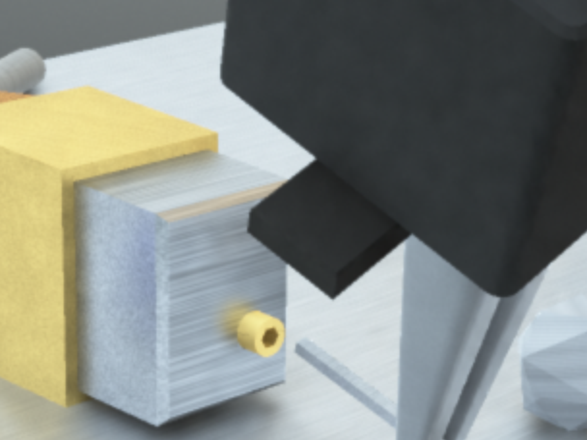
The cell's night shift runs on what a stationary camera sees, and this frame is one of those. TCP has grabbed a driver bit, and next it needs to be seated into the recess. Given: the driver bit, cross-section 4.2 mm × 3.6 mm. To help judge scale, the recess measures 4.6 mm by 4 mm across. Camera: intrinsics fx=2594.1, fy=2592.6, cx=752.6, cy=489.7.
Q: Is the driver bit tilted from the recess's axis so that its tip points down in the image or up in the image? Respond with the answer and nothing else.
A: Up

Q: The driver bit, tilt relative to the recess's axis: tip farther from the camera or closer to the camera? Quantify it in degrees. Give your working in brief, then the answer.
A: If it were straight, the driver bit would be seen about 48° from end-on
It's seen about 42° from end-on
Its rear end leans 48 - 42 = 6° closer to the camera, so its tip points farther from the camera
Final answer: 6 degrees farther

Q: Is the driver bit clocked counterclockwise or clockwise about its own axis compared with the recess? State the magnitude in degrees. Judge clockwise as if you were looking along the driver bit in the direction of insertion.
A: Hard to tell from this view: somewhere between 14 degrees counterclockwise and 45 degrees counterclockwise. A closer look or another angle would help.

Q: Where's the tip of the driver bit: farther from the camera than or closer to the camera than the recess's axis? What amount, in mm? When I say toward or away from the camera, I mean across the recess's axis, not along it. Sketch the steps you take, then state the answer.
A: Tip at [302, 346], recess at [270, 337]
Gap along the axis ≈ 11.8 mm
Pushed straight in, it lands at [259, 328]
Its miss has a component of 12.9 px closer to the camera
Scale that way ≈ 3.56 px/mm
Offset = 12.9 / 3.56 = 3.6 mm
Final answer: 3.6 mm closer
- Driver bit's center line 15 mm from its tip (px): [345, 378]
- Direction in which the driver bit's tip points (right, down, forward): [-0.65, -0.44, 0.62]
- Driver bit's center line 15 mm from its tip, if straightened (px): [358, 369]
